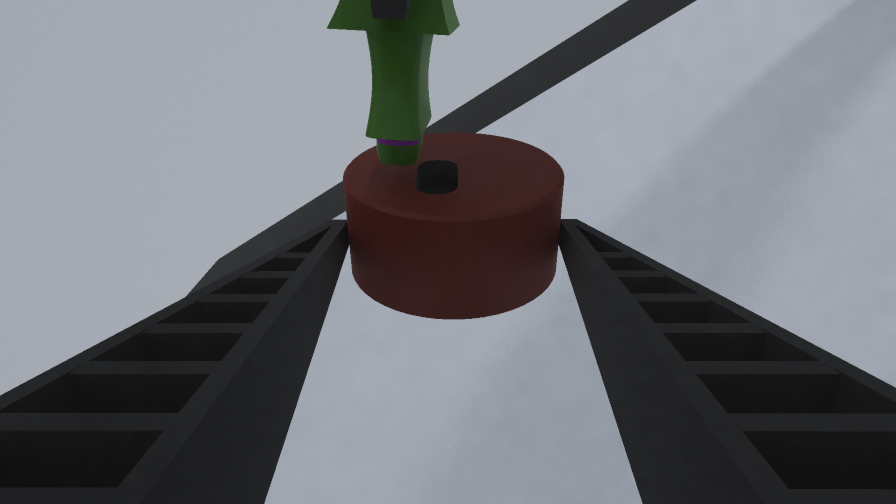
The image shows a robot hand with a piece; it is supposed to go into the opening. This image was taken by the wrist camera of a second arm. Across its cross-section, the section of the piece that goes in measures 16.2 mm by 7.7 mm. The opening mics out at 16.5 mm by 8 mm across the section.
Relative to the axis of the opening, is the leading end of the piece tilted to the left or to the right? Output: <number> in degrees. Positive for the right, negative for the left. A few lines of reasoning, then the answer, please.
Leading end at (400, 156)
20 mm back along its center line: (402, 46)
If it were straight, that would be at (395, 48)
The difference has a component of 7.2 px to the right
At about 5.69 px/mm, that's 7.2 / 5.69 = 1.3 mm
Its tail end leans asin(1.3 / 20) = 4° that way, so its leading end points to the left
=> -4
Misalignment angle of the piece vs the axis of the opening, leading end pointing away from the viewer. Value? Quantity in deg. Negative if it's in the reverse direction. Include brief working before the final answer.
Leading end at (400, 156)
20 mm back along its center line: (402, 46)
If it were straight, that would be at (395, 48)
The difference has a component of 3.3 px away from the viewer
At about 1.24 px/mm, that's 3.3 / 1.24 = 2.7 mm
Its tail end leans asin(2.7 / 20) = 8° that way, so its leading end points toward the viewer
=> -8
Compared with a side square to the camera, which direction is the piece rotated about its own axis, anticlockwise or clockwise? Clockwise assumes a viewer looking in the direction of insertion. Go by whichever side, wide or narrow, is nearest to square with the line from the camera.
clockwise
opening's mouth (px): (437, 176)
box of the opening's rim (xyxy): [415, 160, 458, 194]
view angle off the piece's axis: 76°
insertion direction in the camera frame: [0.01, 0.87, 0.50]
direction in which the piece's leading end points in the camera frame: [-0.05, 0.93, 0.37]
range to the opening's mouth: 12.3 cm
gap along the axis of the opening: 4.1 mm
